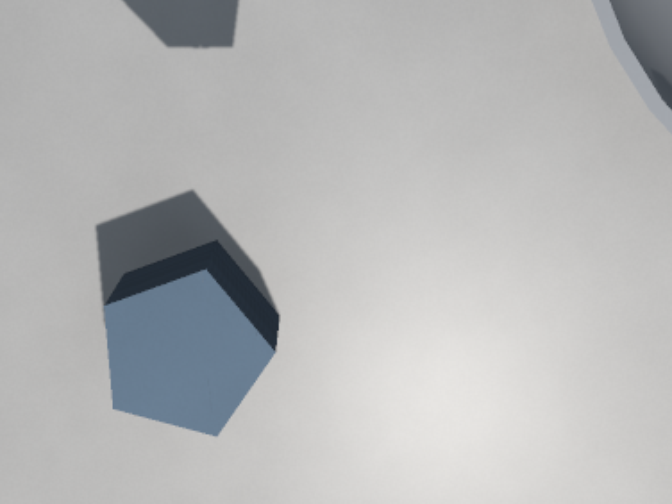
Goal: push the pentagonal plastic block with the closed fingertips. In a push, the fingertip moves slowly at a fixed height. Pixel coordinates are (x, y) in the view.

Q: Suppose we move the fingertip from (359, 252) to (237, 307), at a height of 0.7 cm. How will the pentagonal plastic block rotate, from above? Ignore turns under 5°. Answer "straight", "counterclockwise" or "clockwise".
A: straight
